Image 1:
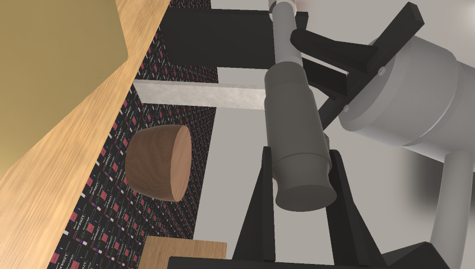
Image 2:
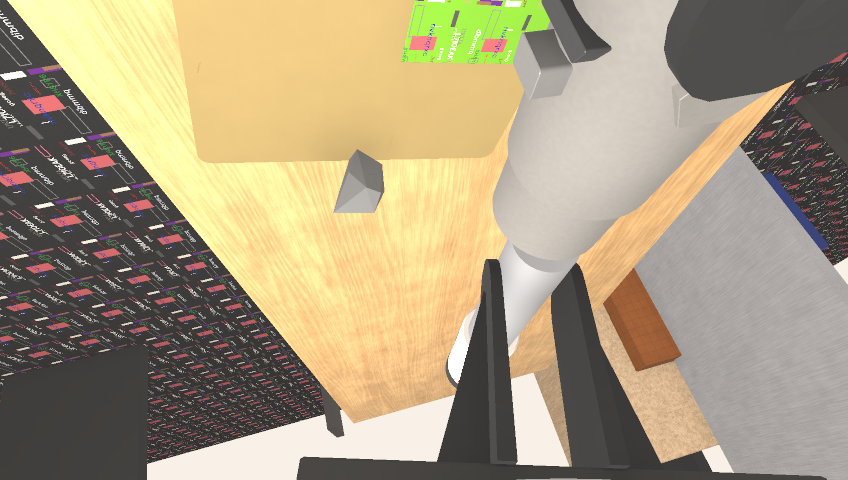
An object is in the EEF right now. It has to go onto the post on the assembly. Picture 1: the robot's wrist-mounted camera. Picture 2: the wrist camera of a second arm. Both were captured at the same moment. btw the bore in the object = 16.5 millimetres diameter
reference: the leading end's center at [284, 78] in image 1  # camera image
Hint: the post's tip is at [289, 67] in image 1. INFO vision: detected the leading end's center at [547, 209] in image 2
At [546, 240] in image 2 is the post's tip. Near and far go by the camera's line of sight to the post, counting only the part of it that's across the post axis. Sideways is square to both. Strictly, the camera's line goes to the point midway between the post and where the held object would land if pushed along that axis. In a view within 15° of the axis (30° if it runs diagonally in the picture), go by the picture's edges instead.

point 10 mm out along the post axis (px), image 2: [560, 216]
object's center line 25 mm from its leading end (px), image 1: [290, 109]
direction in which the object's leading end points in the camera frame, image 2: [-0.07, 0.43, 0.90]
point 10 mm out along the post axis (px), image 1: [290, 78]
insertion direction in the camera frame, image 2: [-0.06, 0.47, 0.88]
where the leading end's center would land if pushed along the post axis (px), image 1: [283, 68]

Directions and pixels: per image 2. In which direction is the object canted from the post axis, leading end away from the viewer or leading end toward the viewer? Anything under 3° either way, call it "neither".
neither

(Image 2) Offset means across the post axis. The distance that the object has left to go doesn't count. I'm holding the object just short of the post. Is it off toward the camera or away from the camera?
It's off away from the camera.
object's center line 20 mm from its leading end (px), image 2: [583, 151]
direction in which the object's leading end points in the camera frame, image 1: [0.00, -0.77, 0.63]
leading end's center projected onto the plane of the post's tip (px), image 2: [536, 229]

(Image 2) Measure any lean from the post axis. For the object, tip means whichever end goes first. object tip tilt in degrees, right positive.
-2

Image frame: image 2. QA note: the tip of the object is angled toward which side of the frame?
Left

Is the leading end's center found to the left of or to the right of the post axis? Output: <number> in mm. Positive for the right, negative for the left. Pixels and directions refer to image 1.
-3.2

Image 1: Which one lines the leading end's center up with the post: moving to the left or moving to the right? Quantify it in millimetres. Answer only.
right, 3.2 mm
